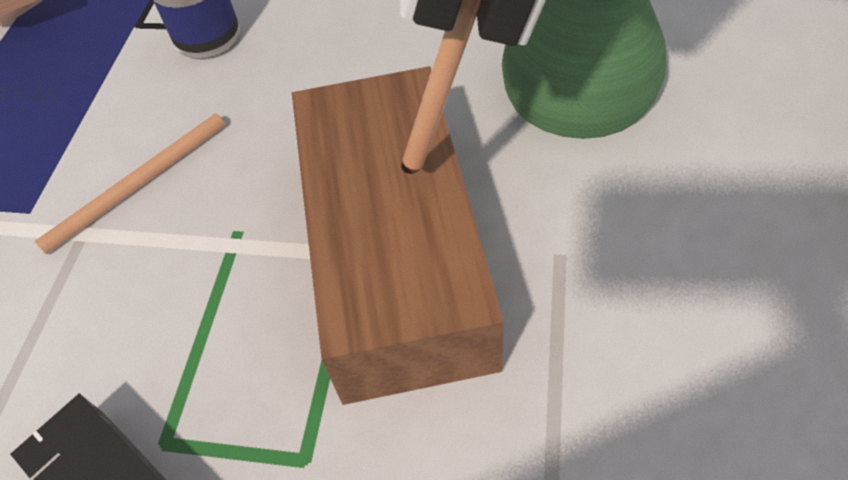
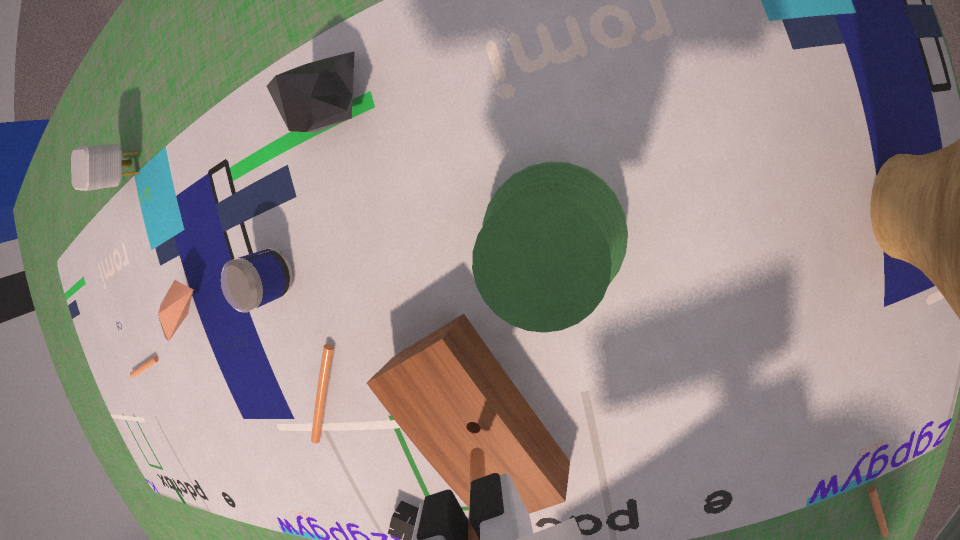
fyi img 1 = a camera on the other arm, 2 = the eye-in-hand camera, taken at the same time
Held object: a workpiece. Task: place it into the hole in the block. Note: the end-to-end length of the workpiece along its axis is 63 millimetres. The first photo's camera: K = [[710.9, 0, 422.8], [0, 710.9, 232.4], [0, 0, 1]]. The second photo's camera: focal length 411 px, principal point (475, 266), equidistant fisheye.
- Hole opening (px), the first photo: (411, 165)
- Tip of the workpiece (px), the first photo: (412, 162)
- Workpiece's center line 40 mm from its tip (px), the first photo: (464, 11)
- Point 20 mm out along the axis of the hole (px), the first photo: (403, 106)
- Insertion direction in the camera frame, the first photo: [0.08, 0.57, 0.82]
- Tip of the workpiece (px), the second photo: (477, 453)
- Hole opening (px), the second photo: (473, 427)
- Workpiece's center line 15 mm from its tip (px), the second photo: (477, 474)
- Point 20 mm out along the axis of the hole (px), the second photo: (456, 462)
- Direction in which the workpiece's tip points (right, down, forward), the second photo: [0.00, 0.00, 1.00]
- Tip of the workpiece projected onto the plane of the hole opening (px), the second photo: (483, 440)
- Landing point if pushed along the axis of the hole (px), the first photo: (415, 184)
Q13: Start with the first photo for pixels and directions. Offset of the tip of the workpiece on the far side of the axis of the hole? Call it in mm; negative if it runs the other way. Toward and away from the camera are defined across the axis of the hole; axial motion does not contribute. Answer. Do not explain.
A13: -6.1
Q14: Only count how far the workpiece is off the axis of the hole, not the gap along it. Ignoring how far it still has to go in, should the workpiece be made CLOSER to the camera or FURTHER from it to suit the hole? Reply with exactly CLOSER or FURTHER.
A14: FURTHER
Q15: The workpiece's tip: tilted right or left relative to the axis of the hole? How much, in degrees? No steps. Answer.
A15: Left, 20 deg
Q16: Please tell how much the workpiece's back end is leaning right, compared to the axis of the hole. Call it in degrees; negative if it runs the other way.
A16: 20
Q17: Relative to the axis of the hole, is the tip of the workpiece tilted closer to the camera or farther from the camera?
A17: Closer
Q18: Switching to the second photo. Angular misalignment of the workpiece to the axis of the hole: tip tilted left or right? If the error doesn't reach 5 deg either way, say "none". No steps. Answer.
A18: Left
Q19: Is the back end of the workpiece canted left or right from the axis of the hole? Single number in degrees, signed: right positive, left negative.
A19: 9
